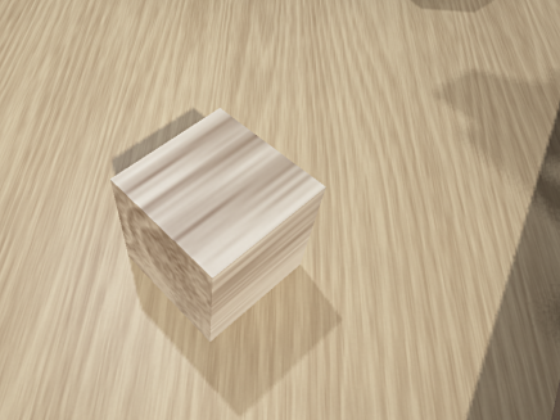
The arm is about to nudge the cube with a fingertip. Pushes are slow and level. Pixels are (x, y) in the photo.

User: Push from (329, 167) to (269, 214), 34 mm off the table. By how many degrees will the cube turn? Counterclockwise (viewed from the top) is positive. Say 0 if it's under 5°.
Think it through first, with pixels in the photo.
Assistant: In the photo, it goes mostly left.
The center of mass is at (215, 225). Projected to the push's height, it's at (215, 210).
The push's line passes below the center of mass.
Pushing left, below the center of mass, turns it clockwise.
Answer: -18
